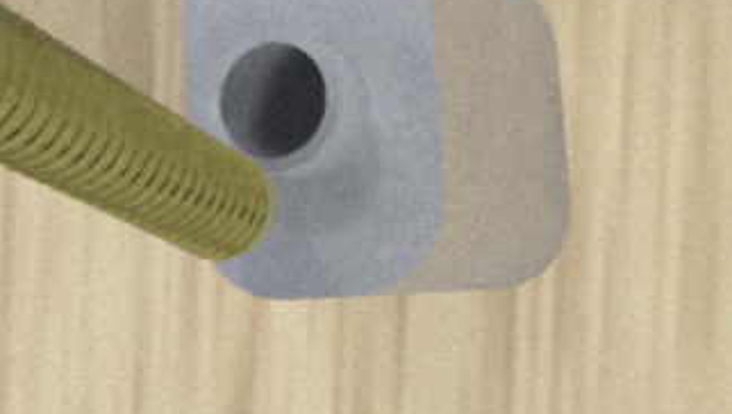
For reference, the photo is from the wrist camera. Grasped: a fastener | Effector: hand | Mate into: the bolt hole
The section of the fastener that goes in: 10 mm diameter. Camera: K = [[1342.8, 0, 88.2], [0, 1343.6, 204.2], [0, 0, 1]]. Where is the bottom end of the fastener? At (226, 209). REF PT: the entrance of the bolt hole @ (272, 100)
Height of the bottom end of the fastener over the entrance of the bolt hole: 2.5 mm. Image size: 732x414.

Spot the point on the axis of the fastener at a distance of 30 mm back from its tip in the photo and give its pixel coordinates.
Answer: (30, 103)
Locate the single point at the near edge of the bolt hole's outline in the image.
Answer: (325, 107)
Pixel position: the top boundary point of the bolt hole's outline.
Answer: (281, 42)
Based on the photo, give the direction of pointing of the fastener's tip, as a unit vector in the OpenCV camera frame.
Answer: [0.55, 0.25, 0.80]
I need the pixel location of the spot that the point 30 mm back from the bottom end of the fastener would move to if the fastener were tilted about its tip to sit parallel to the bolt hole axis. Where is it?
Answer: (31, 194)
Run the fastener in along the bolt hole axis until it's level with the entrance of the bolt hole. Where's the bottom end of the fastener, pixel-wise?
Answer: (238, 210)
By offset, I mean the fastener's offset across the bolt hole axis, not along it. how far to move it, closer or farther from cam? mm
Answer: closer, 1.5 mm
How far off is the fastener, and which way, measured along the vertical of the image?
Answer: 10.2 mm toward the bottom
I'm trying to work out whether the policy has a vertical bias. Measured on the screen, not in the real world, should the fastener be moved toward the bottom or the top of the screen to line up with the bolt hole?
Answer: Top
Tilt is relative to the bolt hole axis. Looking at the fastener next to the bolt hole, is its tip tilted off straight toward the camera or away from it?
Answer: Its tip is tilted off toward the camera.
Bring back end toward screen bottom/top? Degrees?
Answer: Toward screen bottom, 12°
